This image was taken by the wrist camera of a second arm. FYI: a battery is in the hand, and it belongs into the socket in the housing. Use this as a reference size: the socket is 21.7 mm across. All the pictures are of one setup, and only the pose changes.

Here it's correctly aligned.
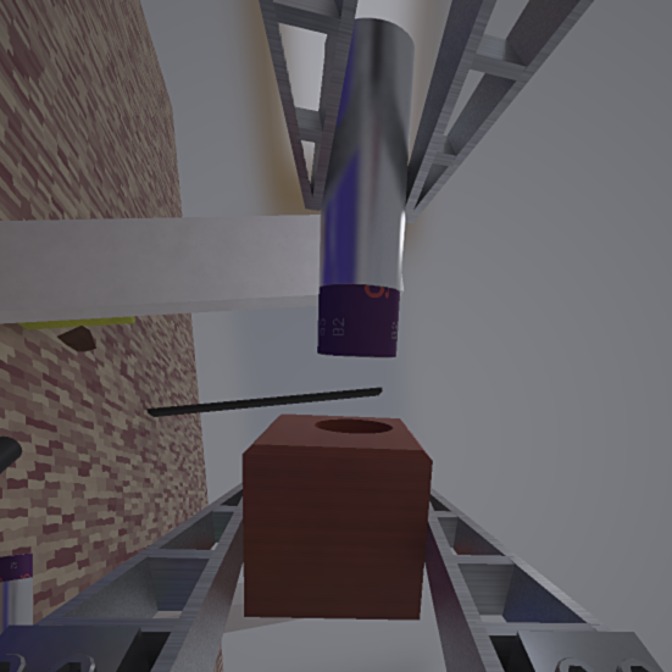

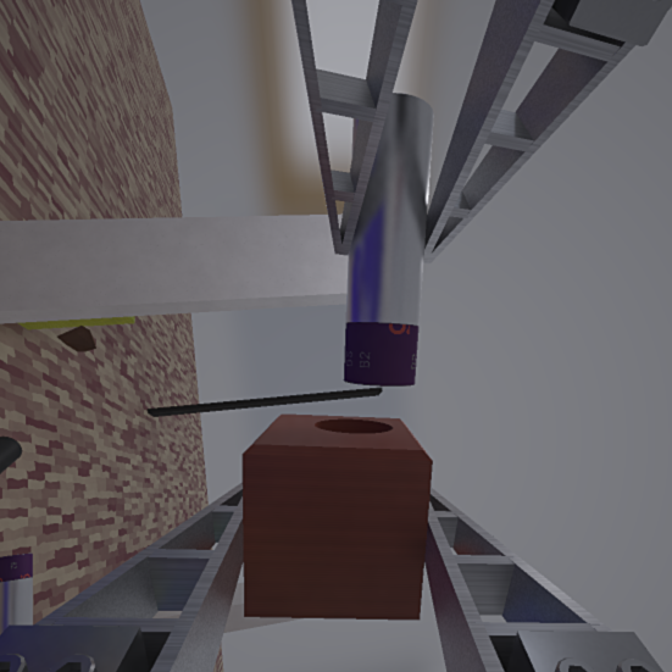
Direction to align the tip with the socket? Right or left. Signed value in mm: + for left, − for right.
7

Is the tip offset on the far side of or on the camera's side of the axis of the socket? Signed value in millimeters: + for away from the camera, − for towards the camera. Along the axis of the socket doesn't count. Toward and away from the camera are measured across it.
11

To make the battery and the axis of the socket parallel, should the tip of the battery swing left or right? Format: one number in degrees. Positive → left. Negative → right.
0.0

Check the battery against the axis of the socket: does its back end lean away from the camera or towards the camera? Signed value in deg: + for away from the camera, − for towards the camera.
0.0
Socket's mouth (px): (353, 425)
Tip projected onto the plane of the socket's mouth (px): (377, 420)
